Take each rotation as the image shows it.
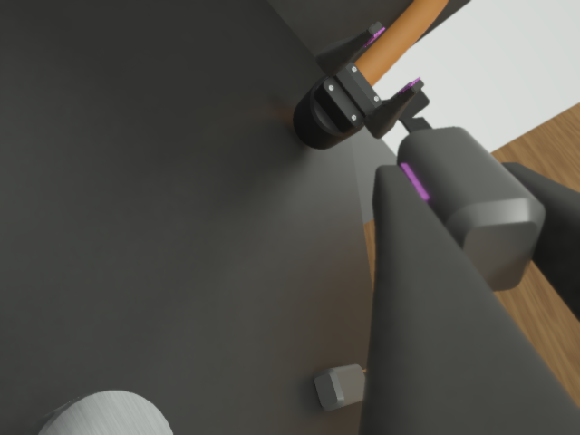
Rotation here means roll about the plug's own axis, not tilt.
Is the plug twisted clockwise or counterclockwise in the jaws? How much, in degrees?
counterclockwise, 6 degrees

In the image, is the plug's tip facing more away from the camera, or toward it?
away

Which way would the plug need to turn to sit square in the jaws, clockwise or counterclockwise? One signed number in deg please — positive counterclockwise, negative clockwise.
-6
